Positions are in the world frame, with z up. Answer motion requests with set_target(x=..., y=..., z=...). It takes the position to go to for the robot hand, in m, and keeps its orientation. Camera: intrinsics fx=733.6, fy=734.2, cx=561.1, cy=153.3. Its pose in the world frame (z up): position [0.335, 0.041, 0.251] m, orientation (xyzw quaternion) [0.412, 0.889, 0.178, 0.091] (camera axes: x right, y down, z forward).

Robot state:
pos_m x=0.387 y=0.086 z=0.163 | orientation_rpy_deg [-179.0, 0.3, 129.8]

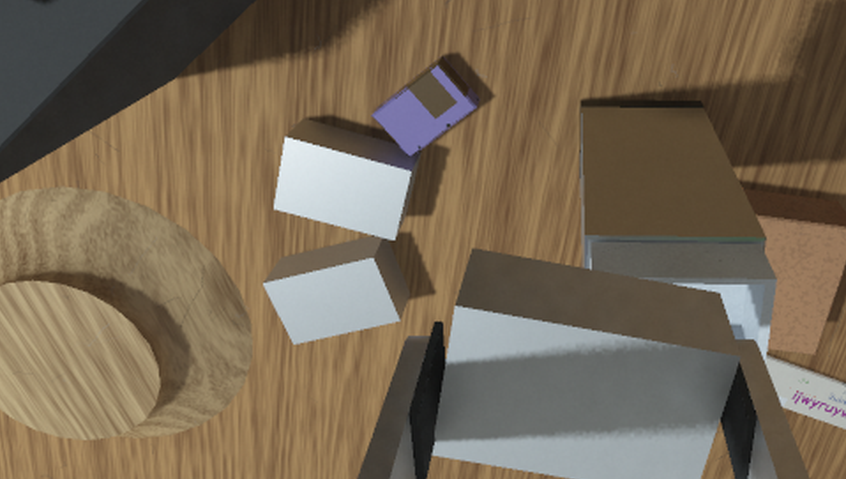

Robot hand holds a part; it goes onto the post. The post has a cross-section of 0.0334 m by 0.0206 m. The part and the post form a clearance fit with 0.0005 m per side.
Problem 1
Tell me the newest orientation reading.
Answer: [-179.0, 0.3, 129.8]
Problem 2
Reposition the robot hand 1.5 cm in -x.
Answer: set_target(x=0.372, y=0.086, z=0.163)
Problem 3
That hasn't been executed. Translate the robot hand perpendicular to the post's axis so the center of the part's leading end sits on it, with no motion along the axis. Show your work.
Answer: Now at x=0.387 y=0.086 z=0.163
Move by x=-0.002 y=0.023 z=0.000
x: 0.387 - 0.002 = 0.385
y: 0.086 + 0.023 = 0.109
z: 0.163 + 0.000 = 0.163
Answer: set_target(x=0.385, y=0.109, z=0.163)
